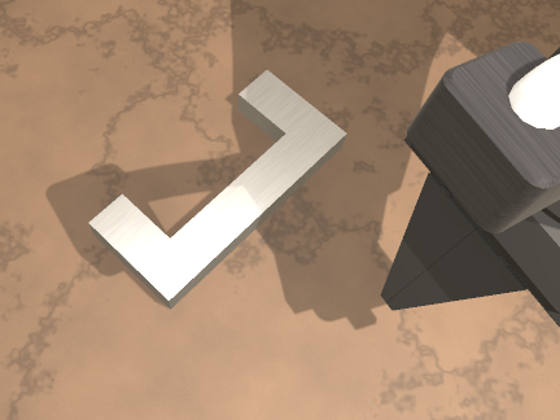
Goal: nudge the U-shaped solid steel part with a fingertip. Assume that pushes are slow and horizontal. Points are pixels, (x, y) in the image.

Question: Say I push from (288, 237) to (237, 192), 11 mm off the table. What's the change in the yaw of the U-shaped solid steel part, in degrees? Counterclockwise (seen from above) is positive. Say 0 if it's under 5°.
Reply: 0
